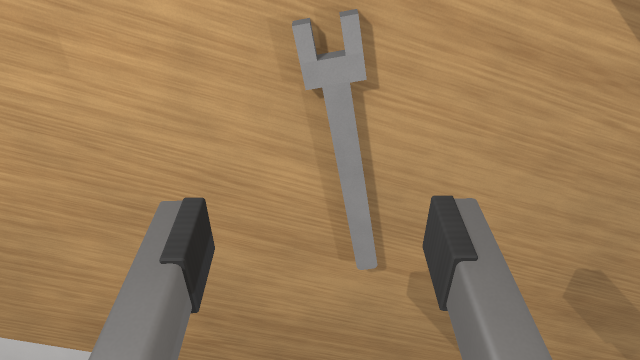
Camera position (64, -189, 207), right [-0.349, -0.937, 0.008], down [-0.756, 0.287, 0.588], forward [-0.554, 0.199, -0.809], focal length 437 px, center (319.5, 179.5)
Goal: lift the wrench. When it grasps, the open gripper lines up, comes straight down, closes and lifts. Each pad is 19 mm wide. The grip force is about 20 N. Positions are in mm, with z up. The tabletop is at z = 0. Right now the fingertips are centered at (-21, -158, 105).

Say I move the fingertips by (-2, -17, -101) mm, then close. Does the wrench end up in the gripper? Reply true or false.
true
